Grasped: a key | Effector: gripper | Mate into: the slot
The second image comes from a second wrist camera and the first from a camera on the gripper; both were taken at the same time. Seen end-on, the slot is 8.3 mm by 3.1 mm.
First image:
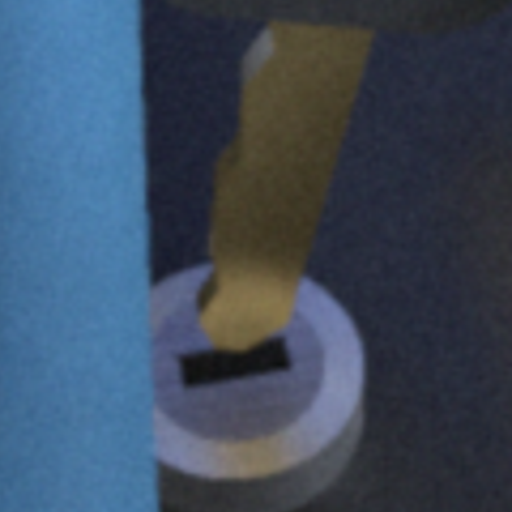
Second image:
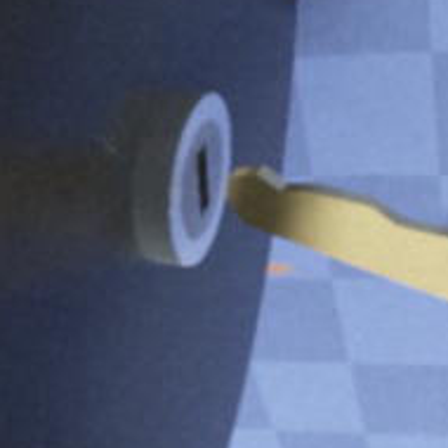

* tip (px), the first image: (228, 334)
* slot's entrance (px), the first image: (234, 362)
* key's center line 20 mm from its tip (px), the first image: (280, 142)
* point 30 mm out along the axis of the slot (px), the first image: (227, 45)
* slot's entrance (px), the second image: (202, 180)
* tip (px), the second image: (230, 182)
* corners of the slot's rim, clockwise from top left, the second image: (205, 140), (209, 203), (200, 218), (195, 155)
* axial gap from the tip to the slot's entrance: 3.5 mm
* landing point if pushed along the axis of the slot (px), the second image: (201, 178)
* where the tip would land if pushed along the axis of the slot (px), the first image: (229, 368)

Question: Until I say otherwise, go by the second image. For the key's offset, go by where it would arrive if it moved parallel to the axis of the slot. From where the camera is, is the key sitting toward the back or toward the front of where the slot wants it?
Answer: front

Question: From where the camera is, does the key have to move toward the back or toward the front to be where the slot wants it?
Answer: back

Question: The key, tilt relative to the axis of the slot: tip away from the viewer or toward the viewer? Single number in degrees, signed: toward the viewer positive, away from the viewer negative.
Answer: 1

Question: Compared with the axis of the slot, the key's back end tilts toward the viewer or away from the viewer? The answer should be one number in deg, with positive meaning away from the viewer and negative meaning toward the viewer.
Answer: 1

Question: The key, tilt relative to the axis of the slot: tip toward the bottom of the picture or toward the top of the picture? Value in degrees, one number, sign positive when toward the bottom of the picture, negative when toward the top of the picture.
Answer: -12

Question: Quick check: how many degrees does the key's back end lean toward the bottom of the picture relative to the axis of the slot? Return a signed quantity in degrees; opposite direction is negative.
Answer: 12

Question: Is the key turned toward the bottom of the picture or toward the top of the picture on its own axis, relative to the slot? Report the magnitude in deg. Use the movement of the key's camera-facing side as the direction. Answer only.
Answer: 7° up

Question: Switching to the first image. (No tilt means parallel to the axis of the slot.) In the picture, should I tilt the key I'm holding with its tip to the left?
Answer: No

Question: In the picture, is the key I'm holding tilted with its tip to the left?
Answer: Yes
